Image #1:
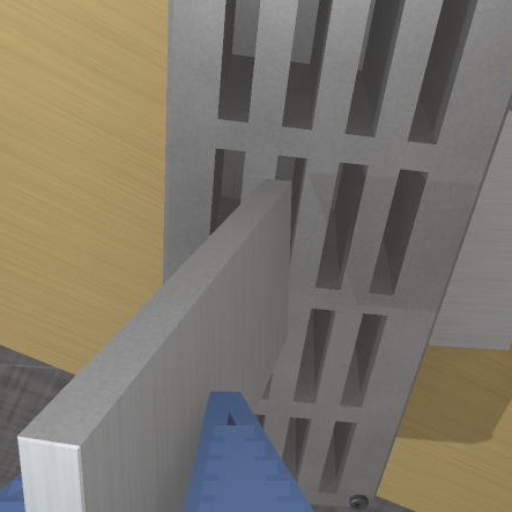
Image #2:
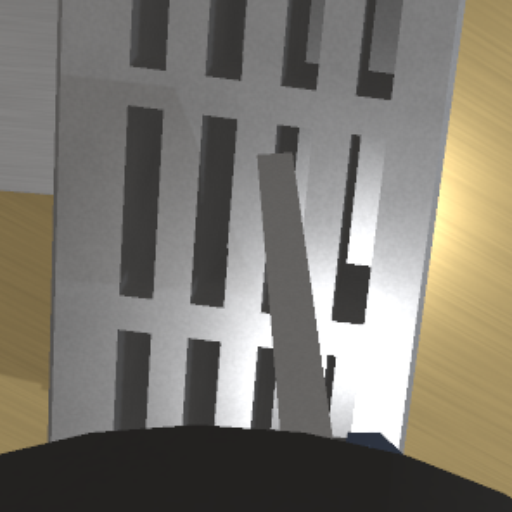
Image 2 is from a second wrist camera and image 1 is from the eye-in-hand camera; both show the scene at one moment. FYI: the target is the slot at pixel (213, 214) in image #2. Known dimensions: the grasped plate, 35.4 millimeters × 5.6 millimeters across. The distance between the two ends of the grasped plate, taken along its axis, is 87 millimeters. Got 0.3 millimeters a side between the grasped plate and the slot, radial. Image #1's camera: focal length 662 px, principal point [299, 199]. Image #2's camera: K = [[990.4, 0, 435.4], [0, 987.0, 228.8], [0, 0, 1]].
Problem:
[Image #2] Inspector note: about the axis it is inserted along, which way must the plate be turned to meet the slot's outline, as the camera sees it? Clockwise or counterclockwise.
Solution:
clockwise
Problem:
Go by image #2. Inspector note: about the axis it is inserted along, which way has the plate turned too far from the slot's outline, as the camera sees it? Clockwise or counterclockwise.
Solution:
counterclockwise
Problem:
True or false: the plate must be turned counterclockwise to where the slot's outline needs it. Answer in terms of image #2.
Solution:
False
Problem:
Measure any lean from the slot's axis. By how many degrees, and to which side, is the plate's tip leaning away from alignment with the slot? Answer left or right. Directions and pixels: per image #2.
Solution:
11 degrees, left
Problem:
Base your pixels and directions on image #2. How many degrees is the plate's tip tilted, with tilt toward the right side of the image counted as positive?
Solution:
-11°
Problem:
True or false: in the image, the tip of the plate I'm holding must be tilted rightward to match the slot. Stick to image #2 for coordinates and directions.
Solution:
True
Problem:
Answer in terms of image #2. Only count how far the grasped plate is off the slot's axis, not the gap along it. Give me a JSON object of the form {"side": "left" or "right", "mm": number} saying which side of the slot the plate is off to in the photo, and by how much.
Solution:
{"side": "right", "mm": 14}
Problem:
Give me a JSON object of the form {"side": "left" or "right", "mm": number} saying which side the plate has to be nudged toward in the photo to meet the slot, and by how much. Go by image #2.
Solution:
{"side": "left", "mm": 14}
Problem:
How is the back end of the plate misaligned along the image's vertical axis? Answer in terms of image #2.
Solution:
Tilted down
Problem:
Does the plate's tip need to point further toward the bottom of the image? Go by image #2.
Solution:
Yes
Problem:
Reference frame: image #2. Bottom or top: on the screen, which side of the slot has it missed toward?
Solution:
bottom
